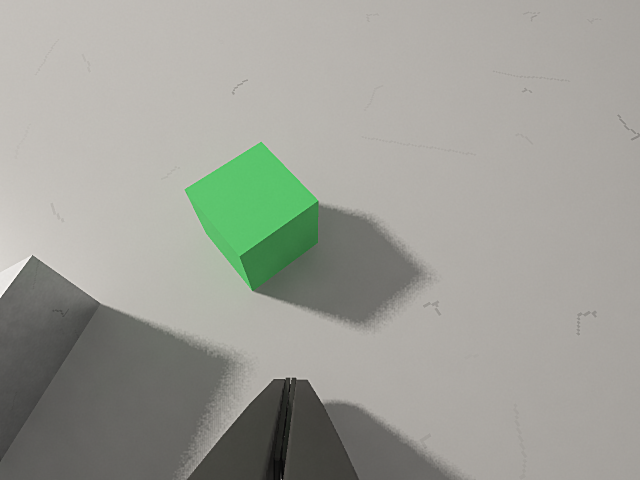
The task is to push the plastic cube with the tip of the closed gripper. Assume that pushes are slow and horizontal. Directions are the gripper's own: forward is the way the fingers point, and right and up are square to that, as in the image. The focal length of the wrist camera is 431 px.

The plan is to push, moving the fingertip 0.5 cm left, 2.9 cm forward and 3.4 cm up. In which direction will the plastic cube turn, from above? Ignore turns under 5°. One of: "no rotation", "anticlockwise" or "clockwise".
anticlockwise

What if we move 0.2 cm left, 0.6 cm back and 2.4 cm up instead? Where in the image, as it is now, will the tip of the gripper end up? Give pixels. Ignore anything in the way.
(280, 301)
